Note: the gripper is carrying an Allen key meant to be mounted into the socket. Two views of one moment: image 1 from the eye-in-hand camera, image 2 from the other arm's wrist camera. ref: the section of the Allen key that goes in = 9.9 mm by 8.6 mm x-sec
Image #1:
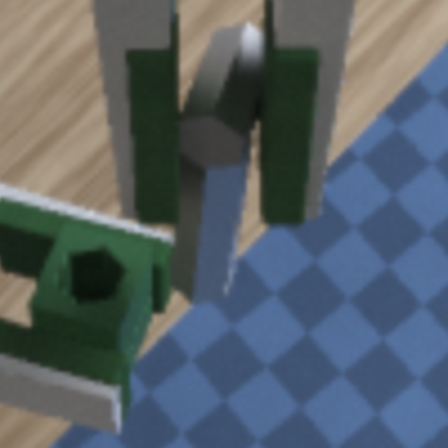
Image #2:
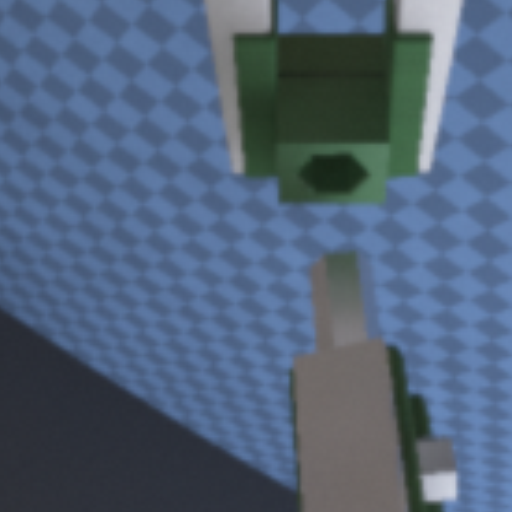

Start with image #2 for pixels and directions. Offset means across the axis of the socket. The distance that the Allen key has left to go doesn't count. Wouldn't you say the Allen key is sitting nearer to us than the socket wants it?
No
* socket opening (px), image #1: (91, 274)
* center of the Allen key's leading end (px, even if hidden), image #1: (201, 281)
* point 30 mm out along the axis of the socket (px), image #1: (82, 154)
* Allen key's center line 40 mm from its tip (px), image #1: (221, 91)
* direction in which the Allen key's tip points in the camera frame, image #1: [-0.05, 0.67, 0.74]
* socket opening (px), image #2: (332, 175)
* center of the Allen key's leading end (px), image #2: (340, 263)
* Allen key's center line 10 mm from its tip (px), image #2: (346, 318)
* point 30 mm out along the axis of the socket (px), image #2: (335, 356)
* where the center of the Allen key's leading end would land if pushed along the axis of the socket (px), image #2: (339, 239)
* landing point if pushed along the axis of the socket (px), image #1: (200, 297)
